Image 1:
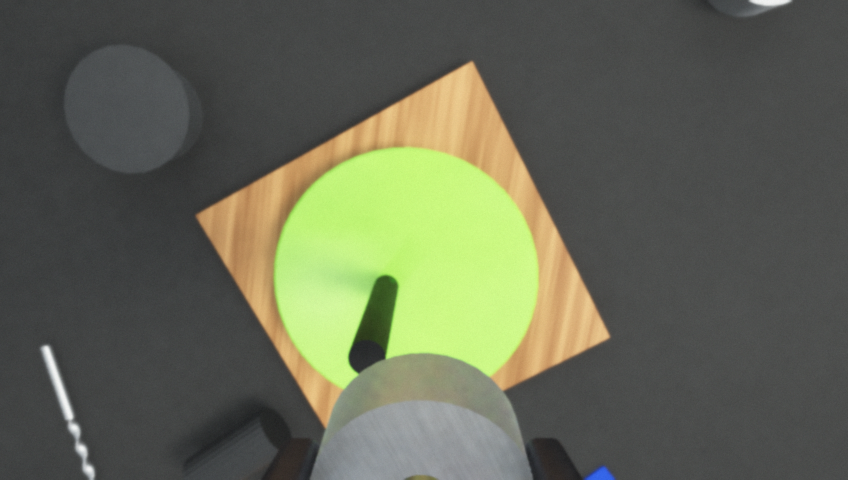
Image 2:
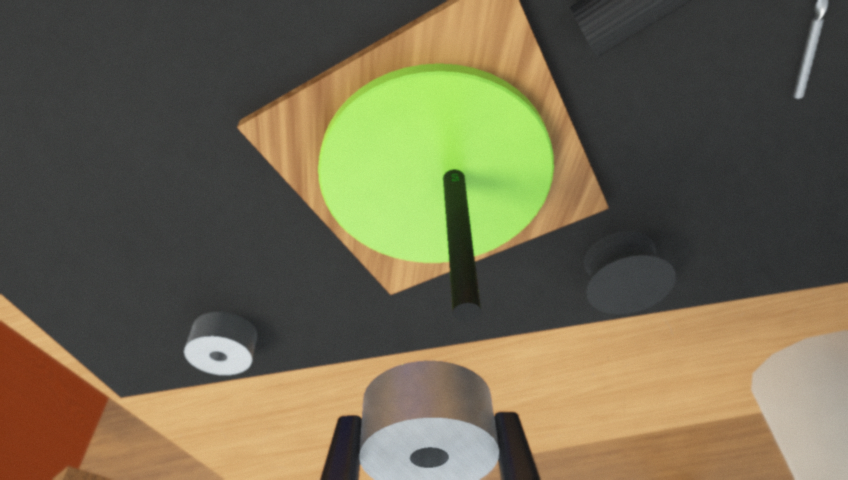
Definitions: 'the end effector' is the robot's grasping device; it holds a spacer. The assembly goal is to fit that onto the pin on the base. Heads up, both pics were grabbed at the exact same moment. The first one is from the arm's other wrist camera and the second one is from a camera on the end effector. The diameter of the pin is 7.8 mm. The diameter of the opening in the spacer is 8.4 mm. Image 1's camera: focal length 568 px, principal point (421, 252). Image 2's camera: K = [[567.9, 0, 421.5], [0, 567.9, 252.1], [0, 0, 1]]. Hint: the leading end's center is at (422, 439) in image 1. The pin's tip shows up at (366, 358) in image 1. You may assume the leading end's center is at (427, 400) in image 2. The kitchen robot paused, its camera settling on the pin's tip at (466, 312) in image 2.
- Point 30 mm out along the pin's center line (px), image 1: (347, 430)
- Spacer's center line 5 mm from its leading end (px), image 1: (422, 459)
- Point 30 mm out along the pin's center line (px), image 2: (476, 412)
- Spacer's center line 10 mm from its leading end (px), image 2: (428, 439)
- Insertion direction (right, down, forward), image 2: [-0.02, -0.70, 0.71]
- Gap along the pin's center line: 28.1 mm
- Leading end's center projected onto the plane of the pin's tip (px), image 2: (424, 307)
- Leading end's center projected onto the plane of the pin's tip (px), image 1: (423, 370)

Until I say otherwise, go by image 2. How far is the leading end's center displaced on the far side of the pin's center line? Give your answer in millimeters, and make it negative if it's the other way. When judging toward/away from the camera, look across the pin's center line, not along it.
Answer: -3.1

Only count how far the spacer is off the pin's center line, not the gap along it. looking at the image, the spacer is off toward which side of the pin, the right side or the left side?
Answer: the left side

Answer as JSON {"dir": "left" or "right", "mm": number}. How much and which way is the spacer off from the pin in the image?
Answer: {"dir": "left", "mm": 11.3}

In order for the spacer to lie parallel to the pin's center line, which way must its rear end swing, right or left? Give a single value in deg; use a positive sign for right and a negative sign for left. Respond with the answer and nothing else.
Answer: -1

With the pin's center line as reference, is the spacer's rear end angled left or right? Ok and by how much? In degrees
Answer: 1° right

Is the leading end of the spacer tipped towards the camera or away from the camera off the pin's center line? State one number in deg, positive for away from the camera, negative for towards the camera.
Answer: 4

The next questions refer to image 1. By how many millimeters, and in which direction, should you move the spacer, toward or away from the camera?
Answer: 1.0 mm toward the camera
